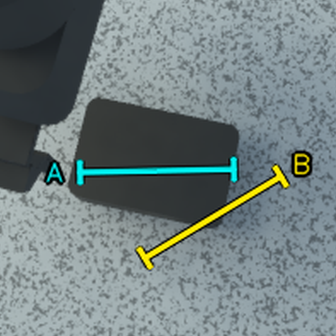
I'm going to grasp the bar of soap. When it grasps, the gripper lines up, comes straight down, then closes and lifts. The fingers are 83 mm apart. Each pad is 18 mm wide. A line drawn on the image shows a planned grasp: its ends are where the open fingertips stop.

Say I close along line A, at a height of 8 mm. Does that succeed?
No.
